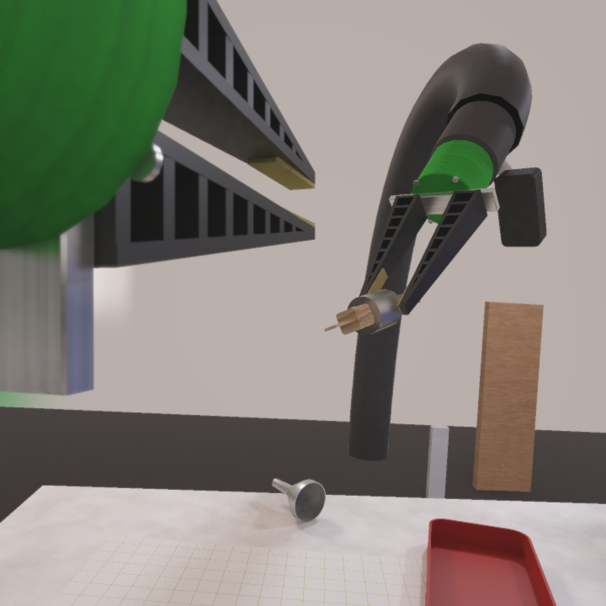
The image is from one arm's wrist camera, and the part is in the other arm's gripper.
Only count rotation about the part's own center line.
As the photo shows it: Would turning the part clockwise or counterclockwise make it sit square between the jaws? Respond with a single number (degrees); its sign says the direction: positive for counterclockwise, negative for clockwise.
-21.7
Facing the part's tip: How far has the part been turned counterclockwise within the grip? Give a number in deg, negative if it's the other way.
+21.7
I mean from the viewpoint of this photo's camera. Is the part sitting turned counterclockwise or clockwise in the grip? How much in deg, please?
Counterclockwise, 21.7°
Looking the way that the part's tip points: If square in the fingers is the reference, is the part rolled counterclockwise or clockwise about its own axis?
Clockwise
